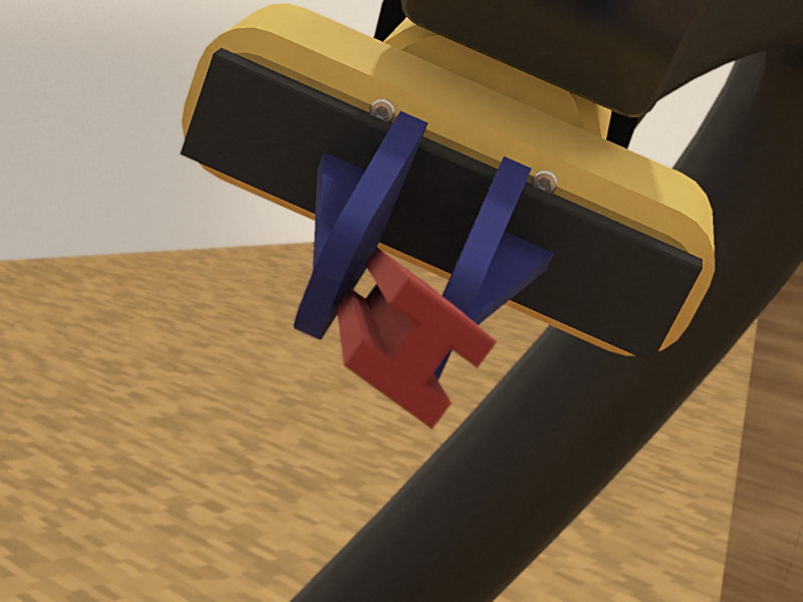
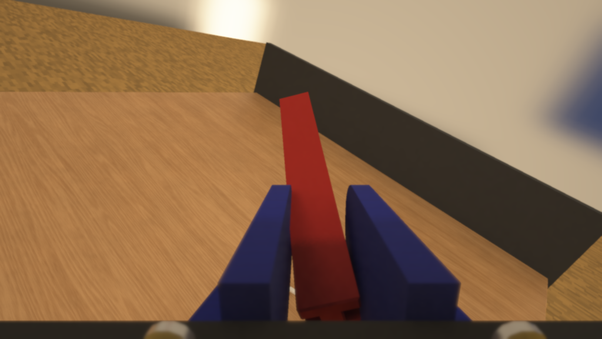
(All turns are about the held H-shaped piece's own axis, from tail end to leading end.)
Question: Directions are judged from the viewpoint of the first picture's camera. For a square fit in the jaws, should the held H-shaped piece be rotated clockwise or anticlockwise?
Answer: Anticlockwise
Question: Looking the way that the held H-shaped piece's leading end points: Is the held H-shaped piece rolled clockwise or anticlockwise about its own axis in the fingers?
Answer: Anticlockwise
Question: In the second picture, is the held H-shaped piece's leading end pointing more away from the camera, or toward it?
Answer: Away
